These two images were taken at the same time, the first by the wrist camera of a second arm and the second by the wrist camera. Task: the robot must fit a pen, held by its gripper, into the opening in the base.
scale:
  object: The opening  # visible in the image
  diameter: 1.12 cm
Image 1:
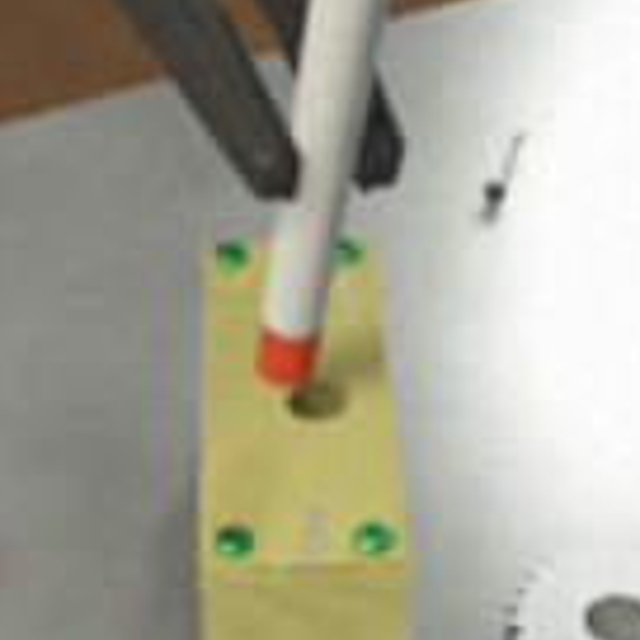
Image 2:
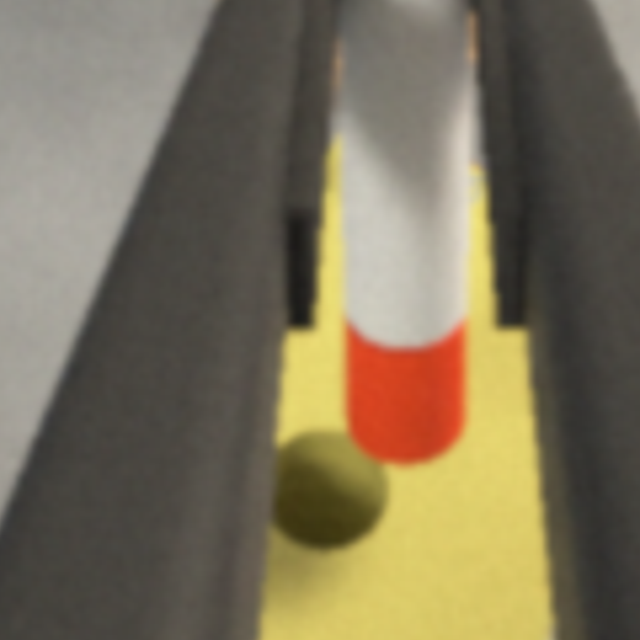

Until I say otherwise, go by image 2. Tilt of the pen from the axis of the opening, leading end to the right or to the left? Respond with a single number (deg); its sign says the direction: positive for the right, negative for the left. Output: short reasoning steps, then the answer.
Leading end at (406, 425)
30 mm back along its center line: (405, 117)
If it were straight, that would be at (443, 152)
The difference has a component of 42.2 px to the left
At about 12.63 px/mm, that's 42.2 / 12.63 = 3.3 mm
Its tail end leans asin(3.3 / 30) = 6° that way, so its leading end points to the right
=> 6

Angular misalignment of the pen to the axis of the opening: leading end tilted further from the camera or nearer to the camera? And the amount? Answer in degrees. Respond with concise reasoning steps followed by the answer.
If it were straight, the pen would be seen about 38° from end-on
It's seen about 45° from end-on
Its tail end leans 45 - 38 = 7° further from the camera, so its leading end points nearer to the camera
=> Nearer, 7°

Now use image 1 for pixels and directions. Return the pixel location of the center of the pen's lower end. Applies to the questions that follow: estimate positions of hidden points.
(283, 371)

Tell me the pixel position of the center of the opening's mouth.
(317, 401)

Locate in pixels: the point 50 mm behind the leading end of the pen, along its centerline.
(328, 121)

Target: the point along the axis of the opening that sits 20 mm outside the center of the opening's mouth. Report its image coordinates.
(318, 308)

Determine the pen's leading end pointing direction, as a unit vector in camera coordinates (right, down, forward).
[-0.10, 0.61, 0.78]

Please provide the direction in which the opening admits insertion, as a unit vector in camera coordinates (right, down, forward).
[0.04, 0.69, 0.73]

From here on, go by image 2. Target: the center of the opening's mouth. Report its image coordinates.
(325, 487)

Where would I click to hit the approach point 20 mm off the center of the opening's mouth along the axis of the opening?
(344, 318)

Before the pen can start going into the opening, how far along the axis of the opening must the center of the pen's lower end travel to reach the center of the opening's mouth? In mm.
8.3 mm

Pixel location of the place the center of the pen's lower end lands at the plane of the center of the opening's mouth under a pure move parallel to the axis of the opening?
(396, 492)

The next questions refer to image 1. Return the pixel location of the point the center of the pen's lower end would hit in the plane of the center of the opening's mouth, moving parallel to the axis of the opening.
(283, 409)
